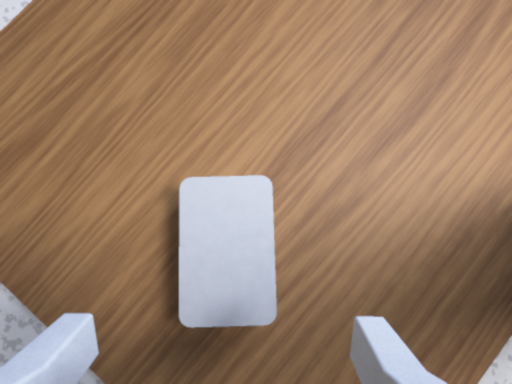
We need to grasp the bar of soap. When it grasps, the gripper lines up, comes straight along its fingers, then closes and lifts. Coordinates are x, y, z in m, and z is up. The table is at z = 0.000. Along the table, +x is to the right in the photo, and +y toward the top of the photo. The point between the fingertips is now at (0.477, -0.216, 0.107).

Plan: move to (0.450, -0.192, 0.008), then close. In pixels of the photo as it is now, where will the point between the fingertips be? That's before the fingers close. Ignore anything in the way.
(202, 240)

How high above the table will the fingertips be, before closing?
0.008 m

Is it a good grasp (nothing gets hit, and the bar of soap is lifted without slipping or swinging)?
No

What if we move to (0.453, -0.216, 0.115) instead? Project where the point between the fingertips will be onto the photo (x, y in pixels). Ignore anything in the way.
(139, 348)

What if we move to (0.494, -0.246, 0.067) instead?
(270, 367)

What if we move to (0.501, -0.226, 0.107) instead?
(298, 368)

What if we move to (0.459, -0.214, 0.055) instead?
(200, 289)

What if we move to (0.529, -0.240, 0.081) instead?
(356, 369)

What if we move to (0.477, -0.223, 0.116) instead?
(219, 372)

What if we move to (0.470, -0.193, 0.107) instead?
(202, 262)
